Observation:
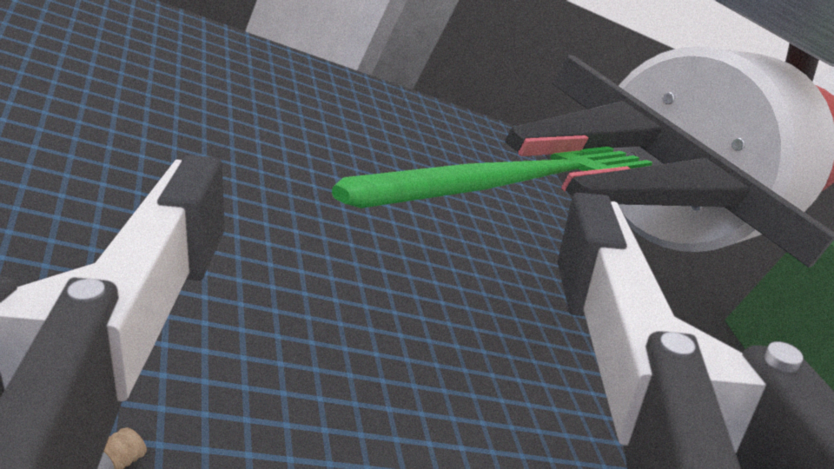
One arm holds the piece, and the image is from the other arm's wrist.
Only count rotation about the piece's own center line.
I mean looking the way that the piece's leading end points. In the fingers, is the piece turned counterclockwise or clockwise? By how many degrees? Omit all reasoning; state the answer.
16.0° clockwise
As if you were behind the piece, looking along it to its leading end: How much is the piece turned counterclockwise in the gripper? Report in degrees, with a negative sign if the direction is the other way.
-16.0
